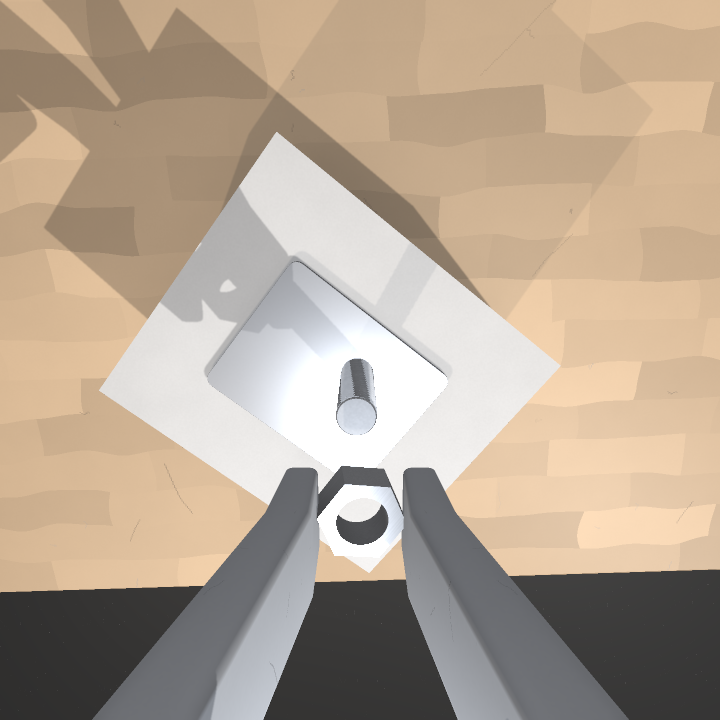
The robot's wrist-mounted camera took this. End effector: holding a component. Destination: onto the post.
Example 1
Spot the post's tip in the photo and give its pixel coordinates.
(356, 417)
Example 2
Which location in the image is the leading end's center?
(357, 500)
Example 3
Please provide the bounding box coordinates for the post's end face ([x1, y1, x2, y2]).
[335, 397, 376, 436]
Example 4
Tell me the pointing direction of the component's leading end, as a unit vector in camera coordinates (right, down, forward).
[-0.11, -0.25, 0.96]
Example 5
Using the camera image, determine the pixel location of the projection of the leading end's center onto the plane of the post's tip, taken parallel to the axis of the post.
(358, 473)
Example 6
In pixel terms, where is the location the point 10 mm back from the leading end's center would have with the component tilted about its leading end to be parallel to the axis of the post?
(357, 521)
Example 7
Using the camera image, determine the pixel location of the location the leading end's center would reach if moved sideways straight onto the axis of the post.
(355, 438)
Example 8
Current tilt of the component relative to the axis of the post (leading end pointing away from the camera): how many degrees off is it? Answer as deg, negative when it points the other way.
0.8
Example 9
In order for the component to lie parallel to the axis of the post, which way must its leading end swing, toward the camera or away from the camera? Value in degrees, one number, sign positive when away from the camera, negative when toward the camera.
-0.8
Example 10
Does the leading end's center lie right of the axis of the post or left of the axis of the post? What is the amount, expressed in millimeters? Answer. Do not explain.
0.7 mm right
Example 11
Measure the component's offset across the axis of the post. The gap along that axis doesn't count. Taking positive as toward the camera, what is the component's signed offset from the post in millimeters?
-17.4 mm
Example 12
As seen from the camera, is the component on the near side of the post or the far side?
far
